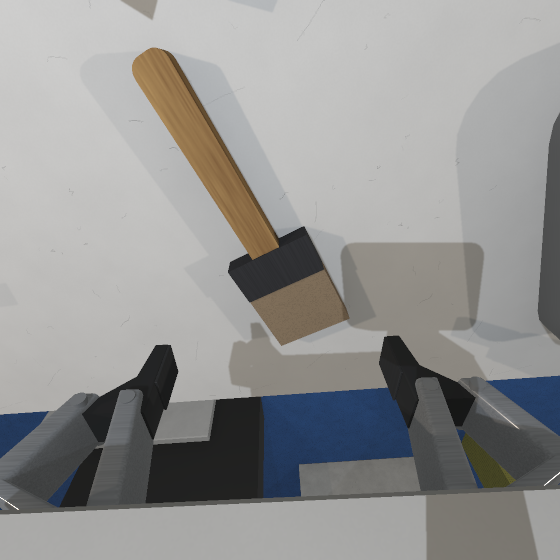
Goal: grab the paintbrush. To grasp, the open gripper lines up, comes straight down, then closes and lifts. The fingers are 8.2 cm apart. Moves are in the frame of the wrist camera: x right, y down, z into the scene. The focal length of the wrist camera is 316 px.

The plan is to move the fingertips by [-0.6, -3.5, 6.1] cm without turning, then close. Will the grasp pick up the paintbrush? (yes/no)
no

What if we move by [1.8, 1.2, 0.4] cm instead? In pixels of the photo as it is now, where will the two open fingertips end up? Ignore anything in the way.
[222, 386] and [422, 378]

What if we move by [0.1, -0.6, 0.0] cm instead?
[177, 342] and [383, 334]

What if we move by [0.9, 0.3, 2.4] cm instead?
[209, 352] and [383, 345]

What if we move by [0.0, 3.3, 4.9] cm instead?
[204, 395] and [352, 389]

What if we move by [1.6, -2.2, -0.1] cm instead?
[215, 303] and [422, 296]

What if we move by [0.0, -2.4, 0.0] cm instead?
[174, 296] and [380, 288]

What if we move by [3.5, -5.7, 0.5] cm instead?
[263, 215] and [461, 209]

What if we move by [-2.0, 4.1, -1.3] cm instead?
[105, 484] and [336, 473]
